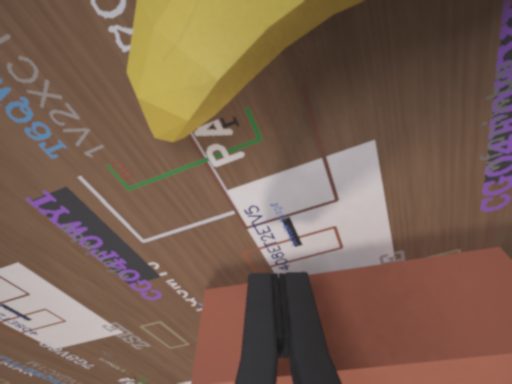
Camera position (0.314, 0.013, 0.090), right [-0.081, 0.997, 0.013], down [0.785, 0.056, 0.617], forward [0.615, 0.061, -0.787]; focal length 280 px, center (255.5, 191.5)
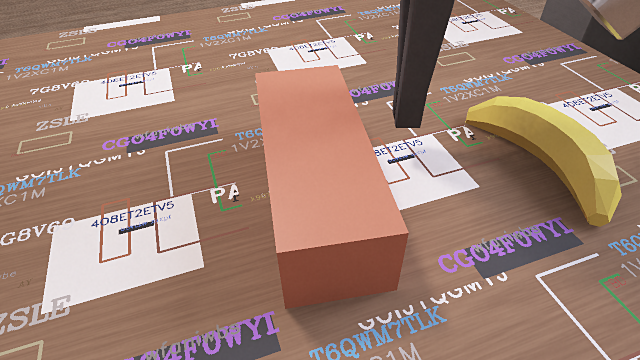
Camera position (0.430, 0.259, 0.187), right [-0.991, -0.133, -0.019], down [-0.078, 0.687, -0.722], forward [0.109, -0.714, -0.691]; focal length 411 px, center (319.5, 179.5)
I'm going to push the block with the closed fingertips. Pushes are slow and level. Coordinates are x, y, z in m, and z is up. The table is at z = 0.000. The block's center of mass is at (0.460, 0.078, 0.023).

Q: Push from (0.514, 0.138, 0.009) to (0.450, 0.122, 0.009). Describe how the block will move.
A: It slides, and turns counterclockwise by about 20° (seen from above).
